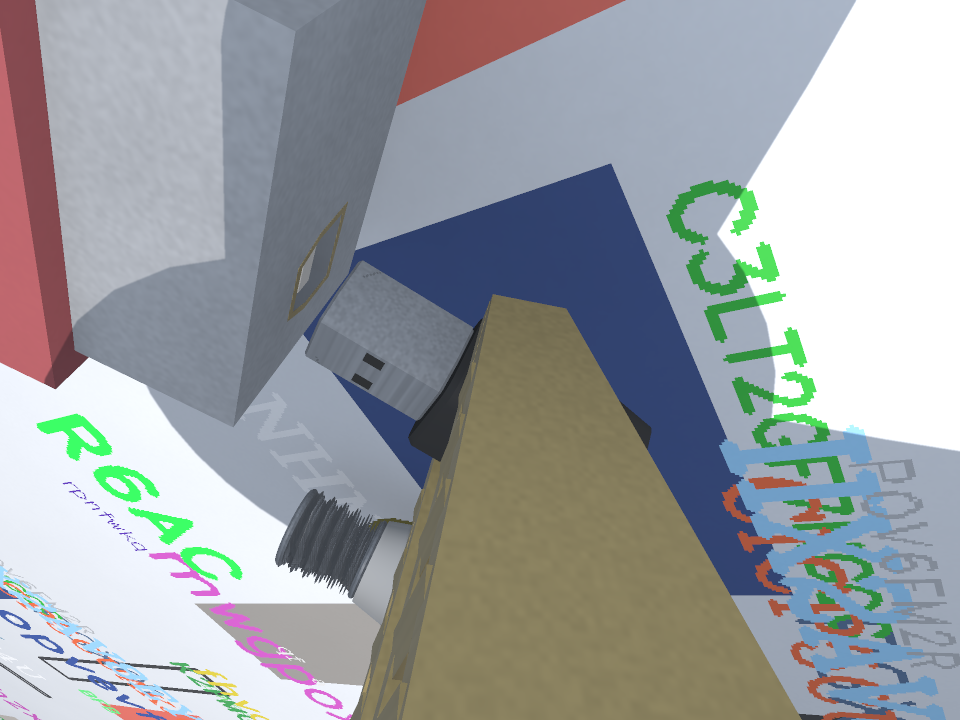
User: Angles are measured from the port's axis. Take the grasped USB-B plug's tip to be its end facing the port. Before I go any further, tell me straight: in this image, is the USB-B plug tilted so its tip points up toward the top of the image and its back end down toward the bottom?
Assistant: Yes
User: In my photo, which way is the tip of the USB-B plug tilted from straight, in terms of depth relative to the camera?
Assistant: Toward the camera
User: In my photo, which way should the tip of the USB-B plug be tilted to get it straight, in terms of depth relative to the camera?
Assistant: Away from the camera
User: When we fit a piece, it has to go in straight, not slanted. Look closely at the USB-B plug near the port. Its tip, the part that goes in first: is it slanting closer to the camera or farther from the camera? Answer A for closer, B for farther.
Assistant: A
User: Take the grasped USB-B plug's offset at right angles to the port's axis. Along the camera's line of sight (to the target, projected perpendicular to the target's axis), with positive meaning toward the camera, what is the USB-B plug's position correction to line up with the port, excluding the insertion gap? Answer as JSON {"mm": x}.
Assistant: {"mm": -4}
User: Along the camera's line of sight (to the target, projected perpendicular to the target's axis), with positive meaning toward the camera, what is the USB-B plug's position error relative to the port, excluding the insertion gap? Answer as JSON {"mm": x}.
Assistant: {"mm": 4}
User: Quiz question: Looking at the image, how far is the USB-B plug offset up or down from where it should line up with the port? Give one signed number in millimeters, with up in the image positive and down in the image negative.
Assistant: -3 mm
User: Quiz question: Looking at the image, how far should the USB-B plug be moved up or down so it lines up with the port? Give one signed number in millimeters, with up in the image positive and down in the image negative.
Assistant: +3 mm
